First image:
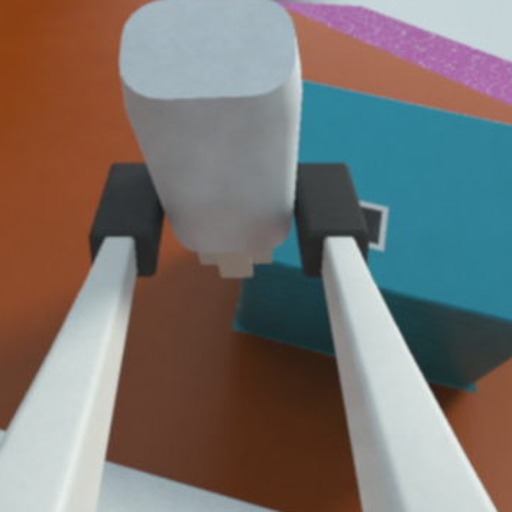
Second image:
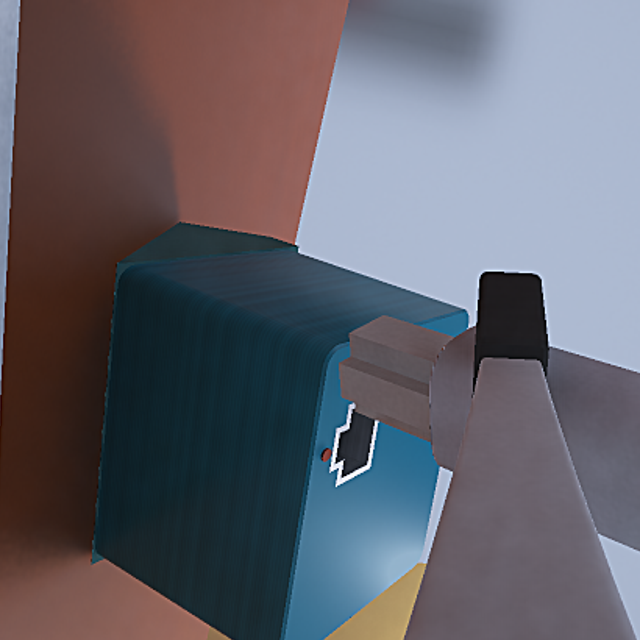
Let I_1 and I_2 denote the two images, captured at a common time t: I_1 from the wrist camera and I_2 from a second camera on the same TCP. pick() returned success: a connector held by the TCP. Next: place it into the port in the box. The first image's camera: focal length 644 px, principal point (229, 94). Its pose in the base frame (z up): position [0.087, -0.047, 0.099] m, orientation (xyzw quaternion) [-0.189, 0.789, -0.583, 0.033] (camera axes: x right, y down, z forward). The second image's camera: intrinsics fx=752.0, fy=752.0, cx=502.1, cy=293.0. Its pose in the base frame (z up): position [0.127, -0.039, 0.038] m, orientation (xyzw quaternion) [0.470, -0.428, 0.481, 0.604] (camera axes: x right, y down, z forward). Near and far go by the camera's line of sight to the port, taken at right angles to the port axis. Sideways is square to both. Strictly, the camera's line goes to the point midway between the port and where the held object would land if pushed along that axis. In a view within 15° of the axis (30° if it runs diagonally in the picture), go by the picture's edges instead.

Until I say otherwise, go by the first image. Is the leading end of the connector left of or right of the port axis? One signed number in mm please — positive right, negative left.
-17.6
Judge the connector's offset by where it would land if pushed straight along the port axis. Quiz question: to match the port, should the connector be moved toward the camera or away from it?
Away from it
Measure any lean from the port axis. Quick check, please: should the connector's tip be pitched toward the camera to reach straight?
Yes
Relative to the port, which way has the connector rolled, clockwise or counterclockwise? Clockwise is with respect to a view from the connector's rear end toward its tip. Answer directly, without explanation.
counterclockwise
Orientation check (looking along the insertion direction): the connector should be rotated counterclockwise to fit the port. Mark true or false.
False
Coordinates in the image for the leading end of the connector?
(236, 244)
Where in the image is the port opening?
(348, 220)
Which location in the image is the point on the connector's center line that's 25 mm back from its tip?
(227, 184)
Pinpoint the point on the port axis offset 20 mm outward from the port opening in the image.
(371, 166)
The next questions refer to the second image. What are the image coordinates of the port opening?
(359, 437)
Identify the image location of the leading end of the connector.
(368, 362)
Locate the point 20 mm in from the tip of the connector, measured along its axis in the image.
(493, 407)
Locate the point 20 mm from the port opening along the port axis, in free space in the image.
(467, 486)
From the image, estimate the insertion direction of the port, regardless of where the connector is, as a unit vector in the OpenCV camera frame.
[-0.87, -0.28, 0.40]
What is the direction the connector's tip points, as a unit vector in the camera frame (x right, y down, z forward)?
[-0.84, -0.22, 0.50]
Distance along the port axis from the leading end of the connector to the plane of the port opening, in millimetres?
8.2 mm
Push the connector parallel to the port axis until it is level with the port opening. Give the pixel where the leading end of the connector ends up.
(320, 343)
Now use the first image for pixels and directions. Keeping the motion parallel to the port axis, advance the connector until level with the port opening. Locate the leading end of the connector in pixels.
(234, 263)
